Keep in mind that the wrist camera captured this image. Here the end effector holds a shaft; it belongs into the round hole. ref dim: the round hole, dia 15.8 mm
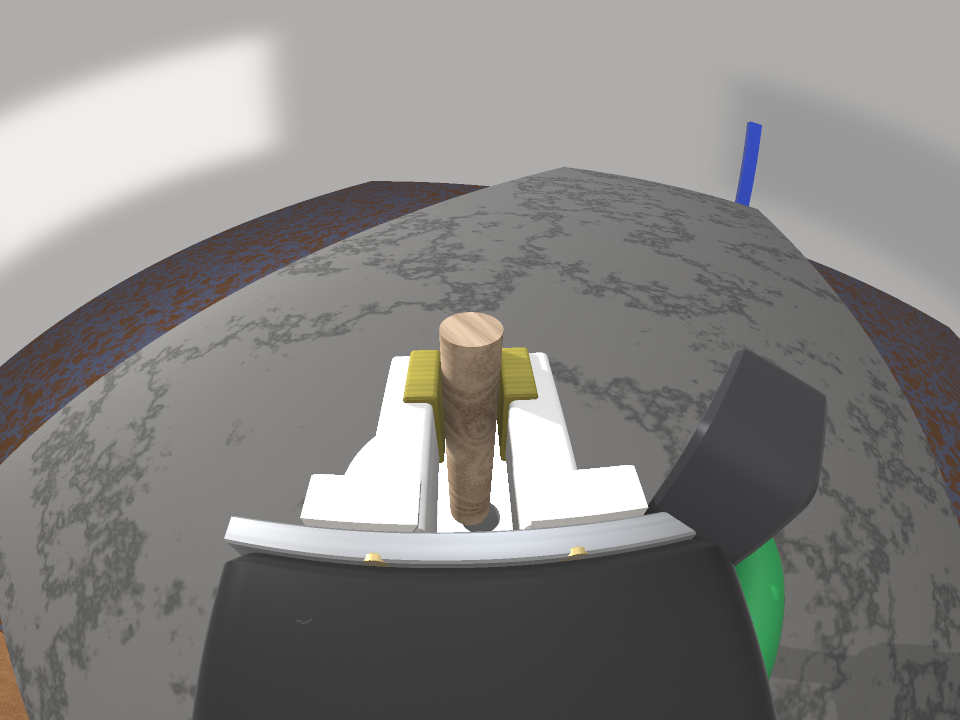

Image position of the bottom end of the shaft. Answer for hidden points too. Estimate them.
(469, 508)

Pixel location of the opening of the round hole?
(480, 516)

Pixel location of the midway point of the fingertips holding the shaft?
(470, 383)

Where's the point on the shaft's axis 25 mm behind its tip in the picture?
(469, 472)

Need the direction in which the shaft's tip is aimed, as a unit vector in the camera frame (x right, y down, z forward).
[-0.02, 0.79, 0.61]

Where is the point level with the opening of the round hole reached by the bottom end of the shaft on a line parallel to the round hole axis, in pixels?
(470, 516)

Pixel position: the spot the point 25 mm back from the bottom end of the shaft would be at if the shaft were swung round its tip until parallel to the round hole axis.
(468, 470)

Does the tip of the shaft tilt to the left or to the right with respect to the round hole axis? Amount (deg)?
1 degree left

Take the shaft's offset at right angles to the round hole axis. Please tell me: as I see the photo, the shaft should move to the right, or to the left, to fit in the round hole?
To the right

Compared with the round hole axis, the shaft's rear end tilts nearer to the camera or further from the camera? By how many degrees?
2 degrees nearer

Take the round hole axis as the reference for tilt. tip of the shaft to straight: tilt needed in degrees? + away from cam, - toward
-2°
